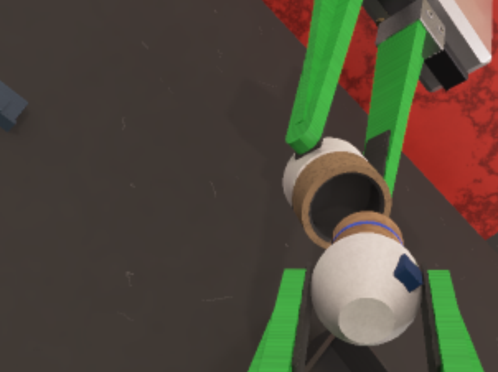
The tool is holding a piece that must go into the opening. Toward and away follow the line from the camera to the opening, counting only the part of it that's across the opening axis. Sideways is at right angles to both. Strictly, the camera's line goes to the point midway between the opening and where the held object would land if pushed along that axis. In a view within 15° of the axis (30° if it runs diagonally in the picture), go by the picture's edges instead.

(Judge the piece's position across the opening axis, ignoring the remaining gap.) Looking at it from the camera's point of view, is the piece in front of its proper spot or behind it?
front
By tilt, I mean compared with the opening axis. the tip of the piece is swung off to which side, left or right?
right
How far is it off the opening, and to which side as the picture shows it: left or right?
1 mm to the left
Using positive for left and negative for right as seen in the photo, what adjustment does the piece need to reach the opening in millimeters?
-1 mm
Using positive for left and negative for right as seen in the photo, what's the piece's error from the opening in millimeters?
+1 mm
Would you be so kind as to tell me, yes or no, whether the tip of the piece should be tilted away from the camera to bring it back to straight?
No
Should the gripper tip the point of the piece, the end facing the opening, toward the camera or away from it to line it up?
Toward the camera
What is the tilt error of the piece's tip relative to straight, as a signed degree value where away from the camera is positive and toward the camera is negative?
+11°
